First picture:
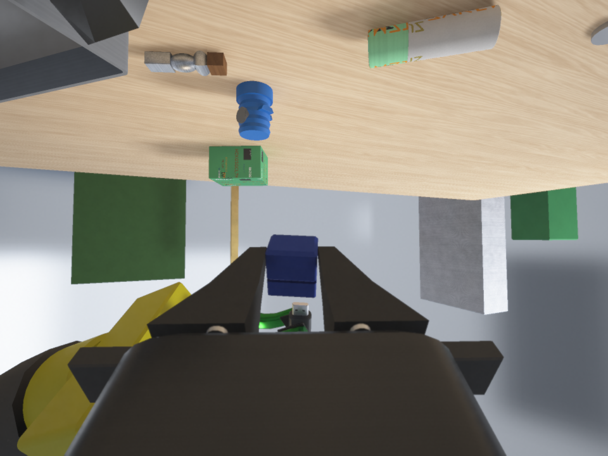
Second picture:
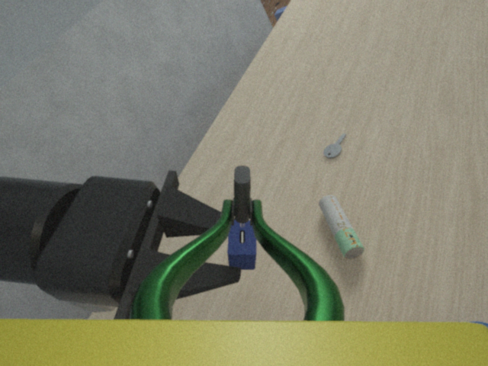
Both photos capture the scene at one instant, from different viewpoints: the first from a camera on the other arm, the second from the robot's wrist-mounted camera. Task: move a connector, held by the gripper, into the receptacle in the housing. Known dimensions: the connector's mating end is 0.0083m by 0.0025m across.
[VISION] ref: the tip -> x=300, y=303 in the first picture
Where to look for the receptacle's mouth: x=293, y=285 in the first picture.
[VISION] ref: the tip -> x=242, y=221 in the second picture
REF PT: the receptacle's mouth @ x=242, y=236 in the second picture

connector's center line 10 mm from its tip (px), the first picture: x=300, y=318
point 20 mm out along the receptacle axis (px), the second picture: x=242, y=218
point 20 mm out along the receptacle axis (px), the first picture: x=293, y=315
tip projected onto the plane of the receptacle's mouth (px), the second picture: x=242, y=231
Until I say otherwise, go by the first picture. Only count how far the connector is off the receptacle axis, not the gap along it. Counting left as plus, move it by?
3.4 mm
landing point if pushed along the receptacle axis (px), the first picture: x=300, y=285
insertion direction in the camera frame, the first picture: [0.01, -0.88, -0.47]
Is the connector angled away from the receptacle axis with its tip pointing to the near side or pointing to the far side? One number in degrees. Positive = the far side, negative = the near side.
0
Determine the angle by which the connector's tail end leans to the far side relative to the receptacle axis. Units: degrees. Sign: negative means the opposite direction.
0
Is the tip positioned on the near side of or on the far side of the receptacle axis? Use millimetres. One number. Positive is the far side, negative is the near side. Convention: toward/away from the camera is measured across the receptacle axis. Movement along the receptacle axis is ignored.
-0.3
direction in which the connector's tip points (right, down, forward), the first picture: [0.01, -0.88, -0.47]
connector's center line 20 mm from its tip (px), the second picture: x=242, y=200
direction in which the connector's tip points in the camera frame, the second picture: [-0.02, 0.62, 0.78]
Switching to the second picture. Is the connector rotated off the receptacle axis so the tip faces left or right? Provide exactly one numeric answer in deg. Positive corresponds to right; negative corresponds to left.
0
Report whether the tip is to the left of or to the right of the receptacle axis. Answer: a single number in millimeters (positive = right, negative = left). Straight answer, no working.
0.1
